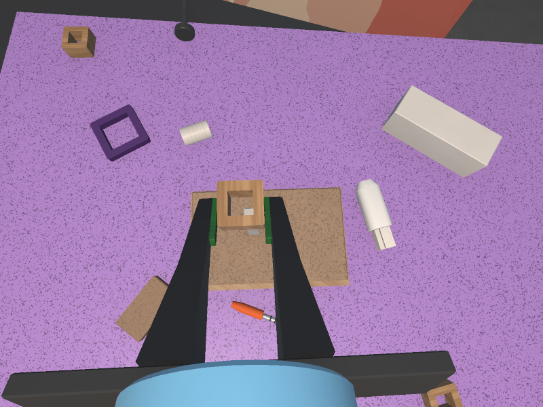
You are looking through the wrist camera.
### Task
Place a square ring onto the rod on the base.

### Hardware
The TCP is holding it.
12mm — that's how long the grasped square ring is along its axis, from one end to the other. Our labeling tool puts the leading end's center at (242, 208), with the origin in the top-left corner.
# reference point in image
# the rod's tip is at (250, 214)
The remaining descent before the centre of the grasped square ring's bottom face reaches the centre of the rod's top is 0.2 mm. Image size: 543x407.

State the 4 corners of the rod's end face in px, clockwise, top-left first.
(244, 208), (256, 208), (256, 219), (245, 220)
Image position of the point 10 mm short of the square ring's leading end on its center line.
(240, 203)
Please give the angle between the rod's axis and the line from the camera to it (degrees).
11°
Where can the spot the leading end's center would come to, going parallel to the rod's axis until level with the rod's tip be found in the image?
(242, 208)
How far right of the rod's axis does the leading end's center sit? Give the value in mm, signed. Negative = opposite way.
-4
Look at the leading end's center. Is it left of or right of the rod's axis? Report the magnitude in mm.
left, 4 mm
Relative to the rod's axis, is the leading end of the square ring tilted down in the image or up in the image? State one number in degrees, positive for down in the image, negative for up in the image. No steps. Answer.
0
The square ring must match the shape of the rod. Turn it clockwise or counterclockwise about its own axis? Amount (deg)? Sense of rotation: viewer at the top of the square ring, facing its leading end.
0°
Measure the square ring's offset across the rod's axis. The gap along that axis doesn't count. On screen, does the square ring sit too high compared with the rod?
Yes
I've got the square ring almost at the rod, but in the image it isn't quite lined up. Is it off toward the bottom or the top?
top
